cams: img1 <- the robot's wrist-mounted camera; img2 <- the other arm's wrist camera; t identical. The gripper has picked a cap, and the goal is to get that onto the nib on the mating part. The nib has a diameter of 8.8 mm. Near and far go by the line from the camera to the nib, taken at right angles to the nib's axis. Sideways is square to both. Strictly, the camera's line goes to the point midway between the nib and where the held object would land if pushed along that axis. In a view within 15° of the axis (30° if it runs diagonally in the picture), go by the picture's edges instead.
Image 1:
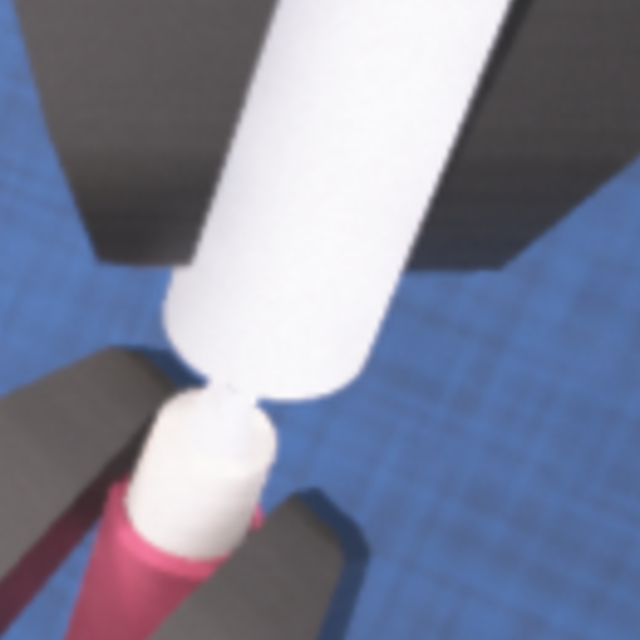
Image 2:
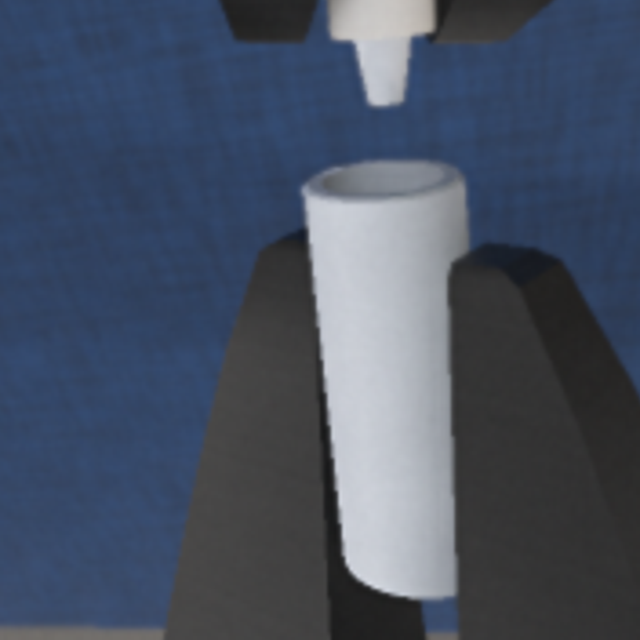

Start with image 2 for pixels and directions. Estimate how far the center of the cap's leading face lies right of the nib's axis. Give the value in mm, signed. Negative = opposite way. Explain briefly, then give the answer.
Leading end at (381, 178), nib at (386, 101)
Gap along the axis ≈ 6.0 mm
Pushed straight on, it lands at (377, 105)
Its miss has a component of 8.5 px left
Scale that way ≈ 13.06 px/mm
Offset = 8.5 / 13.06 = 0.7 mm
Final answer: -0.7
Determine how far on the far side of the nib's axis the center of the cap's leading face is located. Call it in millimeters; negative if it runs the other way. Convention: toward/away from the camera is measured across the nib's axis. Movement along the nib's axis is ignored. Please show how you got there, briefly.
Image 2: leading end at (381, 178), nib at (386, 101)
Image 1: leading end at (263, 330), nib at (237, 377)
Let g be the gap along the axis, d the offset away from image 2's camera, and s the offset to the right in image 2
s ≈ -0.6 mm
In image 2 it looks 6.2 mm out along the axis: 0.98 g - 0.18 d = 6.2
In image 1 it looks 3.3 mm out along the axis: 0.72 g + 0.69 d + 0.1 s = 3.3
Solving: g = 6.1 mm, d = -1.5 mm
Final answer: -1.5
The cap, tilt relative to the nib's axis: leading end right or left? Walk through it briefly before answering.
Leading end at (381, 178)
30 mm back along its center line: (414, 513)
If it were straight, that would be at (400, 516)
The difference has a component of 14.0 px right
At about 12.34 px/mm, that's 14.0 / 12.34 = 1.1 mm
Its rear end leans asin(1.1 / 30) = 2° that way, so its leading end points left
Final answer: Left
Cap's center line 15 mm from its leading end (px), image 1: (327, 135)
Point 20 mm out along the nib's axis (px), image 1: (327, 139)
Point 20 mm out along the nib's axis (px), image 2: (398, 334)
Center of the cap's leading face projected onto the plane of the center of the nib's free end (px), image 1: (238, 394)
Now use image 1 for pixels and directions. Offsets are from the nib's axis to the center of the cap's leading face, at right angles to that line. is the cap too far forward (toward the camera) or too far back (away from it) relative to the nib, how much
too far forward, 1.5 mm
